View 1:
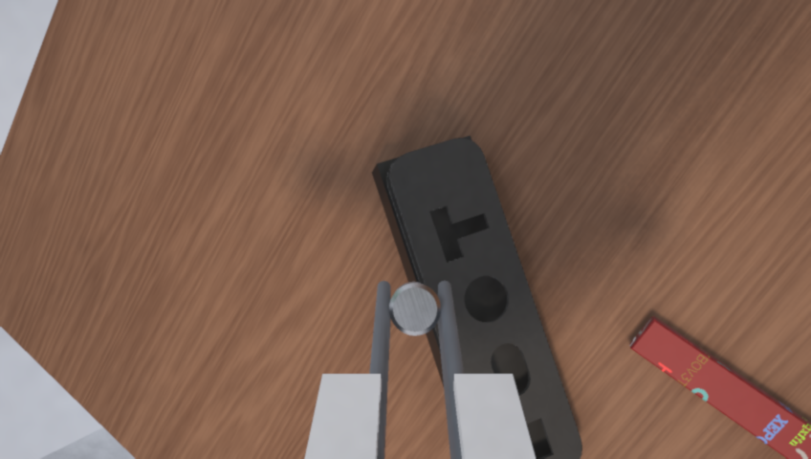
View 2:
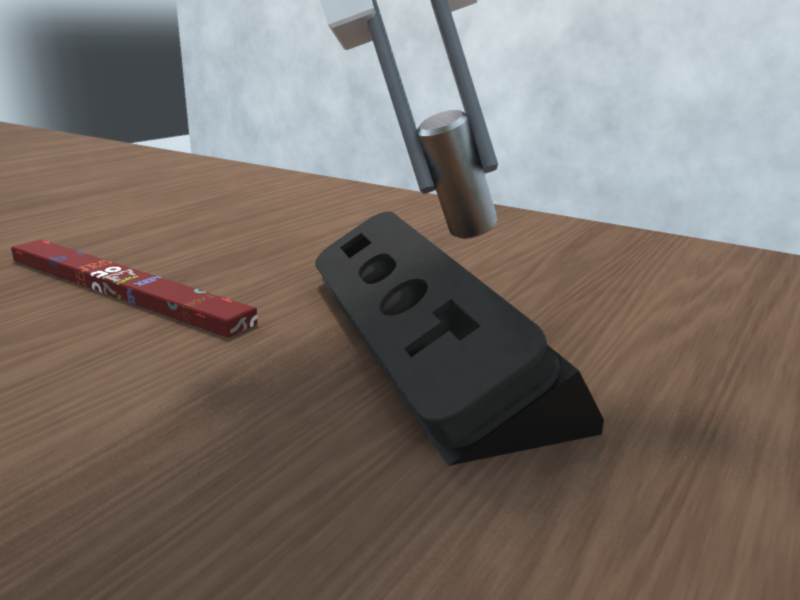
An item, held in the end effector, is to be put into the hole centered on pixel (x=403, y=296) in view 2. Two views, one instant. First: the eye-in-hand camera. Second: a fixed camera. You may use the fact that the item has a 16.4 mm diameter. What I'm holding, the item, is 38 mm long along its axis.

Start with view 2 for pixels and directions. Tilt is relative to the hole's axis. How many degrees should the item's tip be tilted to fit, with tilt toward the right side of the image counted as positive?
10°
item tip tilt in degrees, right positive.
-10
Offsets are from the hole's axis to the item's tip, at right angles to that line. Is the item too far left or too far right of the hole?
right
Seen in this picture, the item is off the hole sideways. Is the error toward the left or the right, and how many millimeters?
Toward the right, 32.6 mm
